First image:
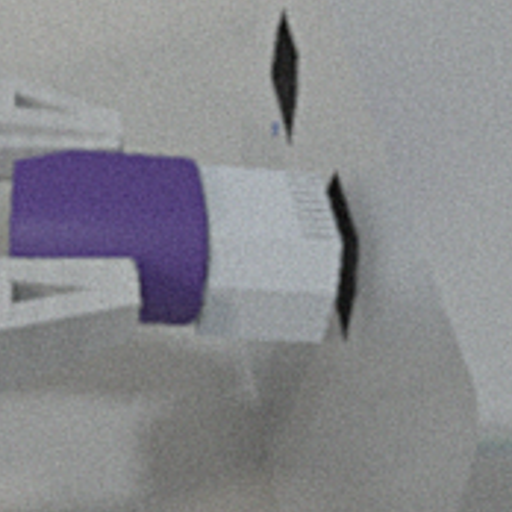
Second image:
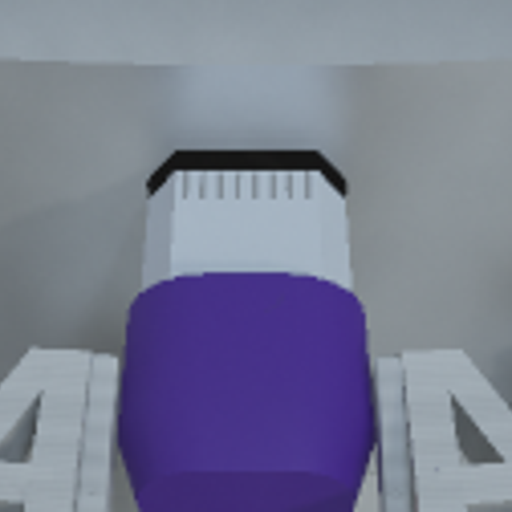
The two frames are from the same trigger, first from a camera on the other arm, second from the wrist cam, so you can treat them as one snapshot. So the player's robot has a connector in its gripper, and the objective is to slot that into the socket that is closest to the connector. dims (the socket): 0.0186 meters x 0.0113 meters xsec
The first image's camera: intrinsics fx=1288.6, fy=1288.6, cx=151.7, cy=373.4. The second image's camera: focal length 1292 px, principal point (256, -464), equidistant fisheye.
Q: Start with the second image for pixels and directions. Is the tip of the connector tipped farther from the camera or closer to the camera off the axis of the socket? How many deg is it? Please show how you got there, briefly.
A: Tip at (246, 207)
30 mm back along its center line: (246, 478)
If it were straight, that would be at (245, 489)
The difference has a component of 10.0 px closer to the camera
At about 5.43 px/mm, that's 10.0 / 5.43 = 1.8 mm
Its rear end leans asin(1.8 / 30) = 3° that way, so its tip points farther from the camera
Answer: 3° farther
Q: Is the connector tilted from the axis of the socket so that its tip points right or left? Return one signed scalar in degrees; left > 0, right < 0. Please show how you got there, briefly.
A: Tip at (246, 207)
30 mm back along its center line: (246, 478)
If it were straight, that would be at (245, 489)
The difference has a component of 0.9 px right
At about 13.23 px/mm, that's 0.9 / 13.23 = 0.1 mm
Its rear end leans asin(0.1 / 30) = 0° that way
Answer: 0
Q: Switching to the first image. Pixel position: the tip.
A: (319, 249)
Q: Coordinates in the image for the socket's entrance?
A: (338, 247)
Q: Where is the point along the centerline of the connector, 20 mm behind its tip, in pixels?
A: (132, 237)
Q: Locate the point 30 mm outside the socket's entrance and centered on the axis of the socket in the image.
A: (54, 243)
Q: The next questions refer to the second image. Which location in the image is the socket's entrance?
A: (247, 189)
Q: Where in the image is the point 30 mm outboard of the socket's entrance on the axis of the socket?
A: (245, 466)
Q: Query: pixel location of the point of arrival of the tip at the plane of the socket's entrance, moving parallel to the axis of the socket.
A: (246, 191)
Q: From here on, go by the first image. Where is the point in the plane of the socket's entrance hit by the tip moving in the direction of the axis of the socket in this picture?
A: (338, 249)
